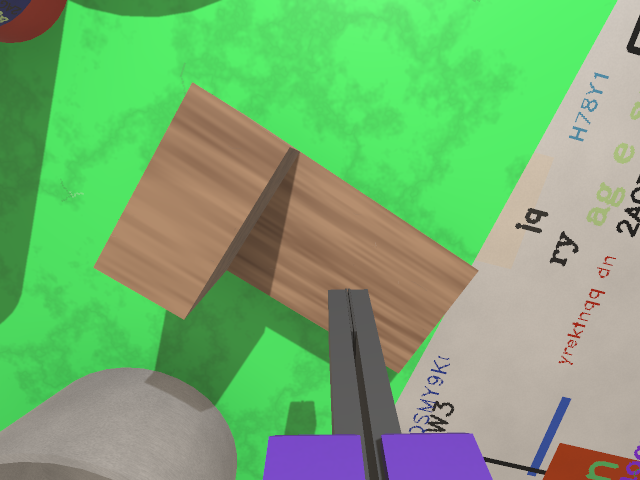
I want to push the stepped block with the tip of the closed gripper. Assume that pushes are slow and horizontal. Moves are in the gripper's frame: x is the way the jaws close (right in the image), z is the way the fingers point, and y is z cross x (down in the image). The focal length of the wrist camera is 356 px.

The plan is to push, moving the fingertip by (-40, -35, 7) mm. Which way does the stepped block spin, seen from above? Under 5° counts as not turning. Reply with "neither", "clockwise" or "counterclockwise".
neither

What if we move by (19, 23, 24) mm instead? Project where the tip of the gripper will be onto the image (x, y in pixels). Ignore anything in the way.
(389, 323)

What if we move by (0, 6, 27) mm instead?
(341, 283)
